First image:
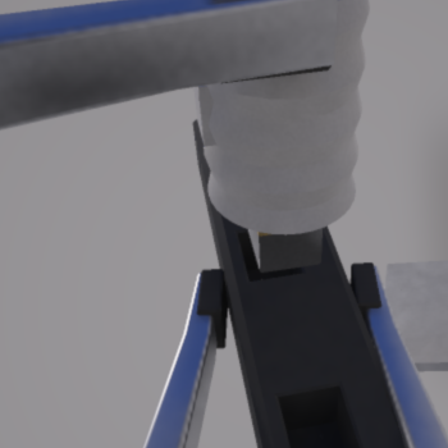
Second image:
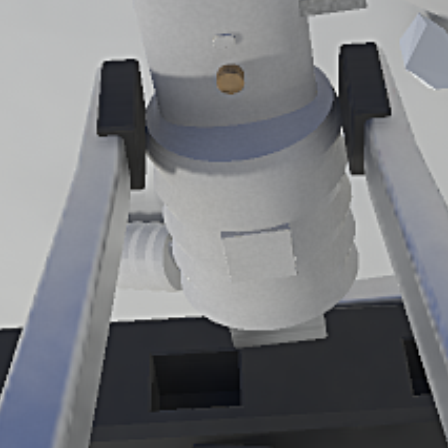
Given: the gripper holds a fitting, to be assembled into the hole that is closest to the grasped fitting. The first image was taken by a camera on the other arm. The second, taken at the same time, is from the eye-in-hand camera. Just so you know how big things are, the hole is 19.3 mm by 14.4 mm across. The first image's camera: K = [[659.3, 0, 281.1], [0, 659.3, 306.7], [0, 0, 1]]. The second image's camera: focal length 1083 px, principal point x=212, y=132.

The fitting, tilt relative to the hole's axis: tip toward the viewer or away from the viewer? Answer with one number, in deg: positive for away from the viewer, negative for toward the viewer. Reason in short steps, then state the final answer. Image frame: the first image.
If it were straight, the fitting would be seen about 47° from end-on
It's seen about 52° from end-on
Its tail end leans 52 - 47 = 5° away from the viewer, so its tip points toward the viewer
So: -5
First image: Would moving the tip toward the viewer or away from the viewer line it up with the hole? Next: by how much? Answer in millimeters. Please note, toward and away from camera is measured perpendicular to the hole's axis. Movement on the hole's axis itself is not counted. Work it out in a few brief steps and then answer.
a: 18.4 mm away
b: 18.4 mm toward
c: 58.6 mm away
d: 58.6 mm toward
The first image: tip at x=282, y=244, hole at x=269, y=251
The second image: tip at x=278, y=317, hole at x=195, y=378
Let g be the gap along the axis, d the offset away from the first image's camera, and s the offset to the right in the first image
s ≈ 3.3 mm
In the first image it looks 1.4 mm out along the axis: 0.72 g + 0.69 d - 0.01 s = 1.4
In the second image it looks 18.6 mm across the axis (right is positive): -0.96 d + 0.28 s = 18.6
Solving: g = 19.6 mm, d = -18.4 mm
So: a
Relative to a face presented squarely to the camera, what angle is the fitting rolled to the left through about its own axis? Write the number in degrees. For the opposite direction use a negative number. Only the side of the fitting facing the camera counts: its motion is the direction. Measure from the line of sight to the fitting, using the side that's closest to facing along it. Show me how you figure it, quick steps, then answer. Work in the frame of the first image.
Across its tip, its midline runs from x=254, y=248 to x=309, y=240
Square to the camera, that would run from x=253, y=244 to x=310, y=244
So it's rolled about 11° to the right
So: -11
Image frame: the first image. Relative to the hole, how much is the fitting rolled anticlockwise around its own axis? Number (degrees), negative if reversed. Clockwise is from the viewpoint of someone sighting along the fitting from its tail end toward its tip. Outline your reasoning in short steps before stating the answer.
Across its tip, its midline runs from x=254, y=248 to x=309, y=240
Matched to the hole, that would run from x=254, y=248 to x=309, y=240
So it's rolled about 0°
So: 0
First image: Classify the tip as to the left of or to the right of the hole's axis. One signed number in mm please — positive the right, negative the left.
3.3
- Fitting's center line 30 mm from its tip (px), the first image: x=280, y=125
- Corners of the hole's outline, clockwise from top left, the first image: x=237, y=231, x=287, y=224, x=302, y=271, x=249, y=280
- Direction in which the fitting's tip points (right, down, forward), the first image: [0.01, 0.73, 0.69]
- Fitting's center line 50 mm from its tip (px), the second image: x=244, y=138
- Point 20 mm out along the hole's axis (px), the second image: x=187, y=321
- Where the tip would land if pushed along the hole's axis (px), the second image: x=281, y=373
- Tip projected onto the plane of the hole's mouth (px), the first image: x=283, y=300
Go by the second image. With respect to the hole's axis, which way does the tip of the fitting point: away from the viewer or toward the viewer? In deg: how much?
Toward, 1°
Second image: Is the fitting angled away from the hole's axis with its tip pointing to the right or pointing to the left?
Right
